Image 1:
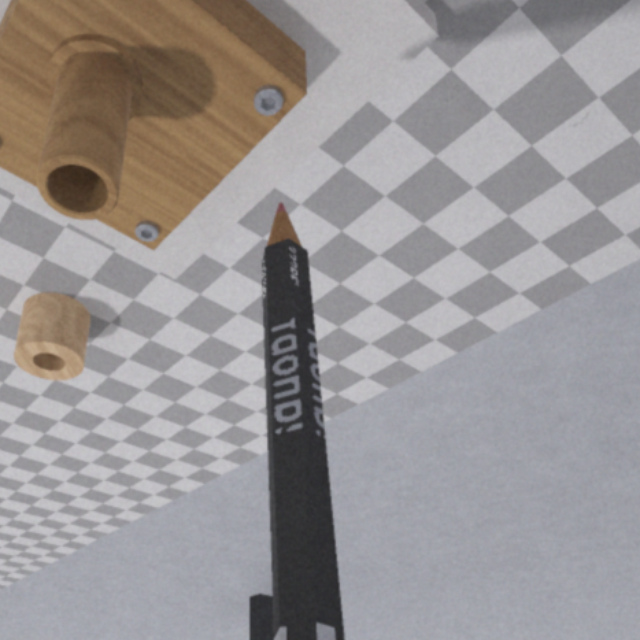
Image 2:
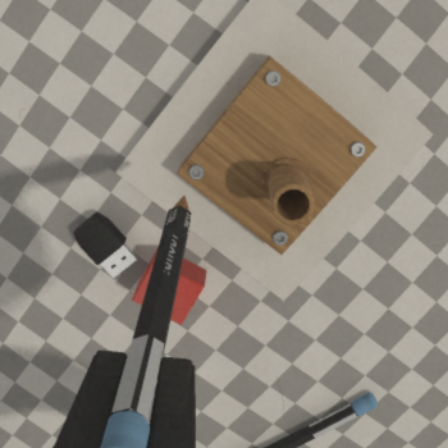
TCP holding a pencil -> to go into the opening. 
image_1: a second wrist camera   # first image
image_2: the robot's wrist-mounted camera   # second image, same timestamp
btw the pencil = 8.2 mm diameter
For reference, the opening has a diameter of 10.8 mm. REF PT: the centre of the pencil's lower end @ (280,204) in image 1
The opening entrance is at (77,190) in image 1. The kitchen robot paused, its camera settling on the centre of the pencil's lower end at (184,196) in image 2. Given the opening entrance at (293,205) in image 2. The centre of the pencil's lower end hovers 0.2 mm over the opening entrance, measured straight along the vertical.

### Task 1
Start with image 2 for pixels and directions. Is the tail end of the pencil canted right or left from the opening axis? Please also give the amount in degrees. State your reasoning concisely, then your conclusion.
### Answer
Leading end at (184,196)
50 mm back along its center line: (164,277)
If it were straight, that would be at (167,251)
The difference has a component of 3.1 px left
At about 3.82 px/mm, that's 3.1 / 3.82 = 0.8 mm
Its tail end leans asin(0.8 / 50) = 1° that way, so its leading end points right
=> 1 degree left

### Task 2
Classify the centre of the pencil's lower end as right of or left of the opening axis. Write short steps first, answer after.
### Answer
Leading end at (184,196), opening at (293,205)
Gap along the axis ≈ 0.2 mm
Pushed straight in, it lands at (184,196)
Its miss has a component of 109.3 px left
Scale that way ≈ 3.0 px/mm
Offset = 109.3 / 3.0 = 36.4 mm
=> left

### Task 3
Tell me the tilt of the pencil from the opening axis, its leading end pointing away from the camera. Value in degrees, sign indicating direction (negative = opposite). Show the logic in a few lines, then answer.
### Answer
If it were straight, the pencil would be seen about 17° from end-on
It's seen about 26° from end-on
Its tail end leans 26 - 17 = 9° farther from the camera, so its leading end points closer to the camera
=> -9

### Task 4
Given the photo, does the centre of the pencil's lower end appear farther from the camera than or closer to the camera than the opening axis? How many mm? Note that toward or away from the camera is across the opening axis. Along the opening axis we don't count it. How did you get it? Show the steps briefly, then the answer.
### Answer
Image 2: leading end at (184,196), opening at (293,205)
Image 1: leading end at (280,204), opening at (77,190)
Let g be the gap along the axis, d the offset away from image 2's camera, and s the offset to the right in image 2
s ≈ -36.4 mm
In image 2 it looks -12.1 mm out along the axis: 0.31 g + 0.91 d + 0.27 s = -12.1
In image 1 it looks -6.6 mm out along the axis: 0.69 g - 0.68 d + 0.23 s = -6.6
Solving: g = 0.1 mm, d = -2.5 mm
=> 2.5 mm closer
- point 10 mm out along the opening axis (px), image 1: (70,233)
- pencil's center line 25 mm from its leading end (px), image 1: (286,300)
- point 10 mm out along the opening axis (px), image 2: (295,214)
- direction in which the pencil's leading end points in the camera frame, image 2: [0.13, -0.44, 0.89]
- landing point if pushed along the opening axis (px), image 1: (280,203)

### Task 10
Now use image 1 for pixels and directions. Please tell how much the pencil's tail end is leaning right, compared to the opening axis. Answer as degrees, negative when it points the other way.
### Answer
0
